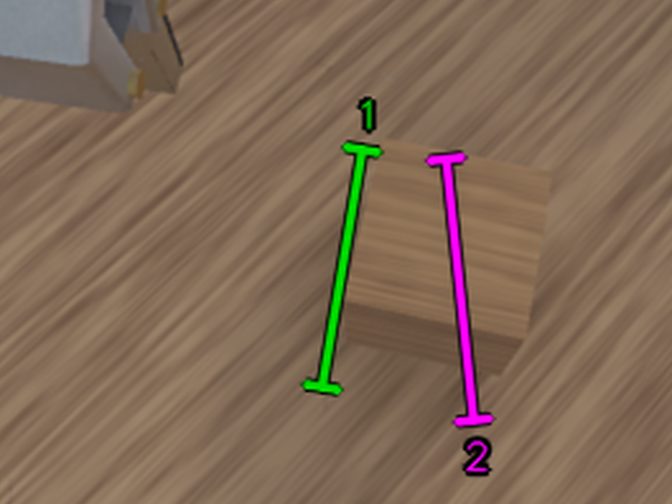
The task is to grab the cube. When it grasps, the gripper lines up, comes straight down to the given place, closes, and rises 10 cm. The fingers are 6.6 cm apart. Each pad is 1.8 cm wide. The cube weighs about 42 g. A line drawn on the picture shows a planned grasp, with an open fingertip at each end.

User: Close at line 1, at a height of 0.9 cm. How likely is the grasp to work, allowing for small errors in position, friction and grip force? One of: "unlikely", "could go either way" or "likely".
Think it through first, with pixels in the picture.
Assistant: Open fingertips: (322, 387) and (362, 149)
Way in: clear.
The fingers overlap it by 3.2 cm from their tips.
Width at the pads: 4.0 cm
Once gripped, the pads press on it head-on.
Weight: about 42 g
Center of mass: (443, 262), 2.0 cm horizontally from the middle of where it's gripped
The pads can hold that.
Answer: likely
